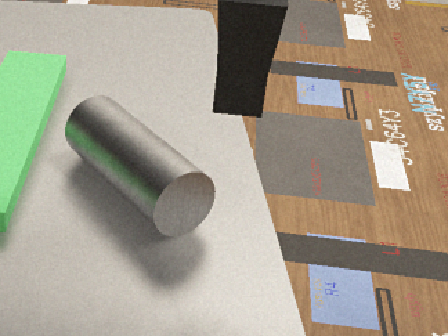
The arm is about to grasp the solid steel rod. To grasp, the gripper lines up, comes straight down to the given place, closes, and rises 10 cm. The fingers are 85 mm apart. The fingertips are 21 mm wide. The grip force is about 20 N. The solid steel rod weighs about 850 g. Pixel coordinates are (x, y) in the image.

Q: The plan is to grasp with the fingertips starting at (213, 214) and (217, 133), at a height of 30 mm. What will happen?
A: It slips out of the fingers as they lift.
